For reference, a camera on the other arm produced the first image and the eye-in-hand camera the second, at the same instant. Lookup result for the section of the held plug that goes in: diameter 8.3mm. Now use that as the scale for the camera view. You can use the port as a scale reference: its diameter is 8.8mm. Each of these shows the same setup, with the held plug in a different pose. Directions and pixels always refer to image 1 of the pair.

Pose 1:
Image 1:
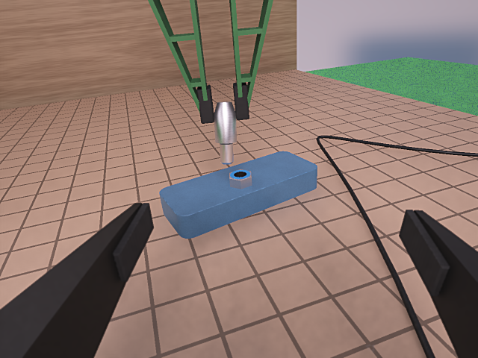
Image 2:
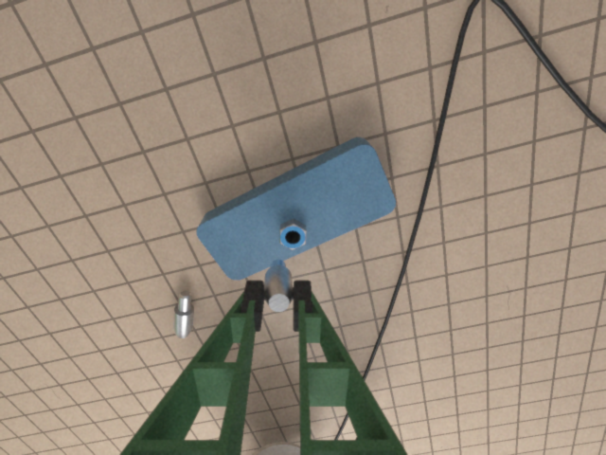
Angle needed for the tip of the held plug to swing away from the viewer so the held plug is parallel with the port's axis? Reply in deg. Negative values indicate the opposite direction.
9.7
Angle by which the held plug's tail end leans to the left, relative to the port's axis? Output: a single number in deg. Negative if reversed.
-3.0
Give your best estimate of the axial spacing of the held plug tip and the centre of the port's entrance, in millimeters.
13.3

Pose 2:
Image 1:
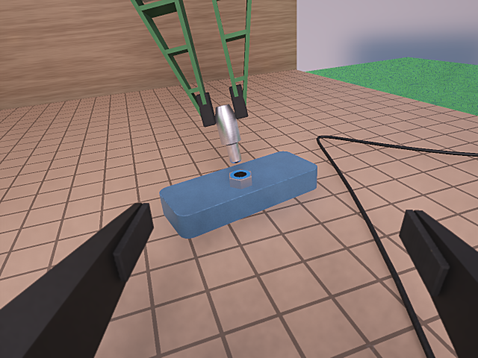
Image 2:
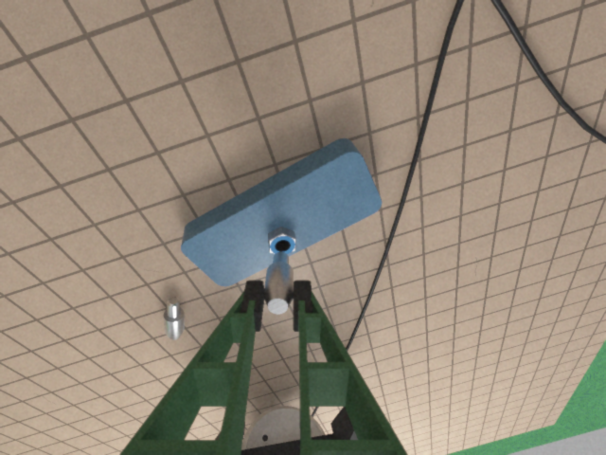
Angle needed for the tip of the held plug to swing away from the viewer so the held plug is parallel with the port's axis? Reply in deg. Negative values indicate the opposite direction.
9.5
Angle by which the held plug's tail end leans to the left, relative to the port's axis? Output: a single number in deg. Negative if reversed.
8.6
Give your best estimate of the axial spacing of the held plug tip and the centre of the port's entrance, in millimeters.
9.2

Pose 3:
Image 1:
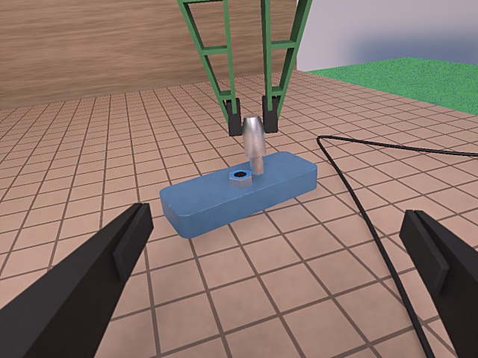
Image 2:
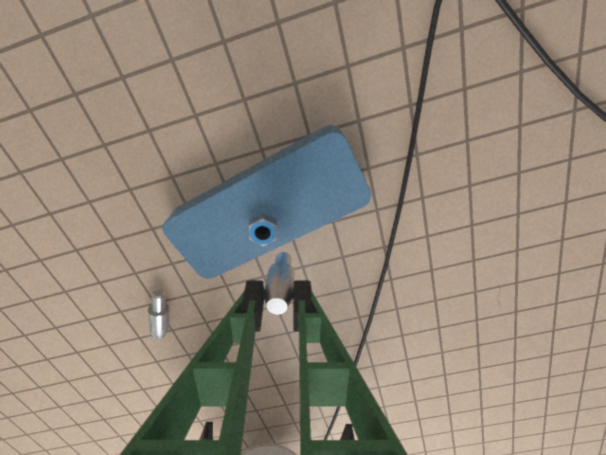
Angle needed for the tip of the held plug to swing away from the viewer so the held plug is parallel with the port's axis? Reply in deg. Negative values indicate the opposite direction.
0.0
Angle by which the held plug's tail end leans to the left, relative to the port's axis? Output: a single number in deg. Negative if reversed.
2.8
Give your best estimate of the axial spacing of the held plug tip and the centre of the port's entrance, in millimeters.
5.3

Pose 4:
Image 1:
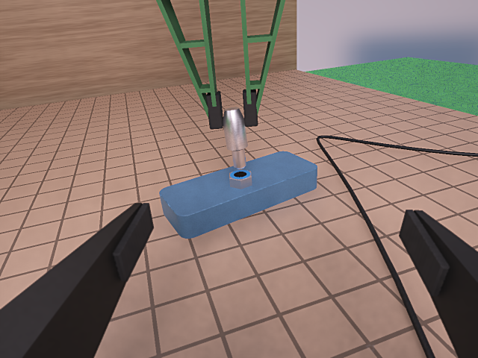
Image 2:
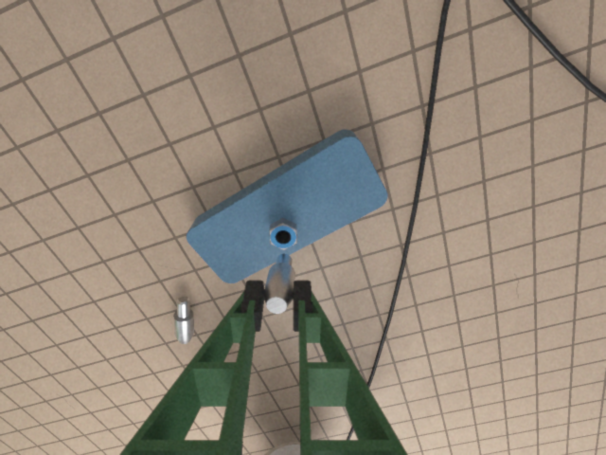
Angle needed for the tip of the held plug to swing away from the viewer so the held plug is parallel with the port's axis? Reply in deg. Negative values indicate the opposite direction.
3.0
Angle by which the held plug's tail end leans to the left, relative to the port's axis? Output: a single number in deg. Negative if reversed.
3.4
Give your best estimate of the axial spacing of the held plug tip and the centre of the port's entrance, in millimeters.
9.1
